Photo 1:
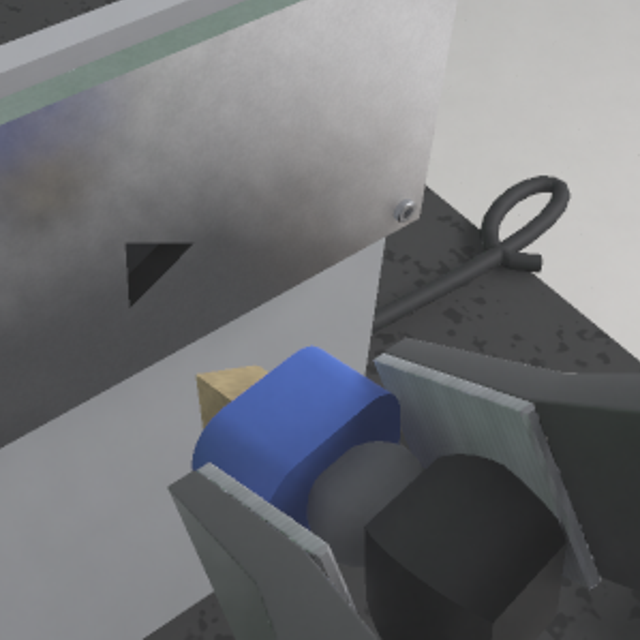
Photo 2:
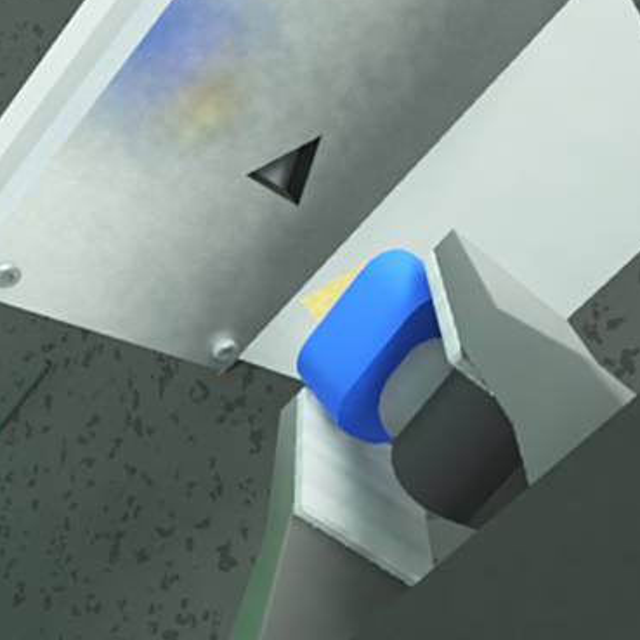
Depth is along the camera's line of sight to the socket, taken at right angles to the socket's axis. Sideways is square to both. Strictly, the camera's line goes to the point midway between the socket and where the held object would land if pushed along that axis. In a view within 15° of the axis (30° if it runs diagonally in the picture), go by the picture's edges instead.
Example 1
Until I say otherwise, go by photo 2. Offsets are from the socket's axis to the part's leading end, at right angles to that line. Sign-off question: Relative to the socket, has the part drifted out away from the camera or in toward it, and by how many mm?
Out away from the camera, 1.6 mm
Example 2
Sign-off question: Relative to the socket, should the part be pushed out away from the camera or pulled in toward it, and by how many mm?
In toward the camera, 1.6 mm
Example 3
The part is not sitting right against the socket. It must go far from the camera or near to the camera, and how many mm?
Near to the camera, by 1.6 mm.
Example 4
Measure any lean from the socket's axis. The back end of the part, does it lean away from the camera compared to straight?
No
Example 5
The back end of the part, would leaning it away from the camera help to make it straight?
Yes
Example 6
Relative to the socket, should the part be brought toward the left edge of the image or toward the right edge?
It should be brought toward the right edge.
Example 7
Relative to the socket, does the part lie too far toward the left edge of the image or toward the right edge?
It lies too far toward the left edge.
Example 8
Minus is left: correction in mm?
5.6 mm
